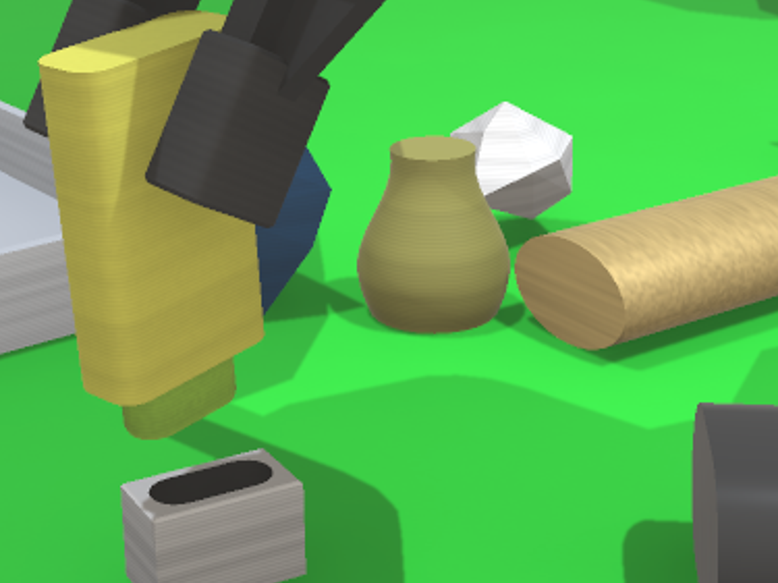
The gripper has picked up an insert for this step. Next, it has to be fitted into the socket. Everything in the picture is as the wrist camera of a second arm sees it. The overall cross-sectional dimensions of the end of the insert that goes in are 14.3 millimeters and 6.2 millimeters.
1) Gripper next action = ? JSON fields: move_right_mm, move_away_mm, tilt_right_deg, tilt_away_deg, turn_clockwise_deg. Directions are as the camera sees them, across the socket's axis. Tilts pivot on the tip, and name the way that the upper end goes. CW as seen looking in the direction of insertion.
{"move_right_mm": 2.9, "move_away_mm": 4.9, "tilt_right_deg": 3, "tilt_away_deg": 4, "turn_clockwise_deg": 20}
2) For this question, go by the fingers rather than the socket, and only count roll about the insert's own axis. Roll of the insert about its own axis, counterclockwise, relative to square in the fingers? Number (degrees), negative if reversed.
-0.1
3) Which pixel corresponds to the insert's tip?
[181, 411]
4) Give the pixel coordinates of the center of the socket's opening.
[211, 481]
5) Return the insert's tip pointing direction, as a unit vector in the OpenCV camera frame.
[0.08, 0.94, 0.33]
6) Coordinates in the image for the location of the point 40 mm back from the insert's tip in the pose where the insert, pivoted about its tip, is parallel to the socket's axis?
[163, 50]
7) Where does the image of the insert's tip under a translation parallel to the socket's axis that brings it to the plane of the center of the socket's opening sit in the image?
[186, 504]
